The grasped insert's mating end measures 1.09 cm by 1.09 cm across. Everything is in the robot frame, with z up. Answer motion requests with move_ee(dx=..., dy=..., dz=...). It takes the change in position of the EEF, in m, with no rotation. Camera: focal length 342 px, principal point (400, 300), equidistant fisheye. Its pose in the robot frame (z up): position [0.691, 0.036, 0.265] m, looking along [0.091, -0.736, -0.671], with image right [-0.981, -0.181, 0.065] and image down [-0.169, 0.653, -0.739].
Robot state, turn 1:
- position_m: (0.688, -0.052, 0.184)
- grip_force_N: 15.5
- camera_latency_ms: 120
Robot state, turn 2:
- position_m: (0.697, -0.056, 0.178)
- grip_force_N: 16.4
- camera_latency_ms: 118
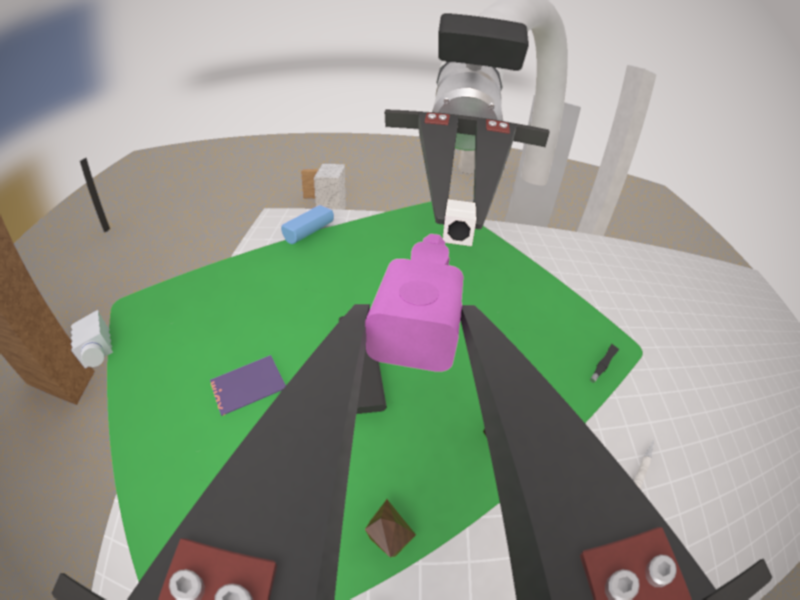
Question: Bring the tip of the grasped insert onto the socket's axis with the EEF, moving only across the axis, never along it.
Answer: move_ee(dx=-0.011, dy=-0.001, dz=0.009)

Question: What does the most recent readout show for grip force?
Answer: 16.4 N
